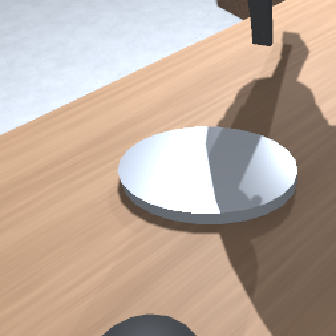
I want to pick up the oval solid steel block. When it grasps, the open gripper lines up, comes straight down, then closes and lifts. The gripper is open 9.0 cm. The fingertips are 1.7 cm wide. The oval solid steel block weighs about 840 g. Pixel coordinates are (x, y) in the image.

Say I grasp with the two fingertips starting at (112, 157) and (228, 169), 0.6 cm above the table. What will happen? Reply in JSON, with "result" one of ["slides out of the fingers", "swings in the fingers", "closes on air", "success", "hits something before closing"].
{"result": "hits something before closing"}
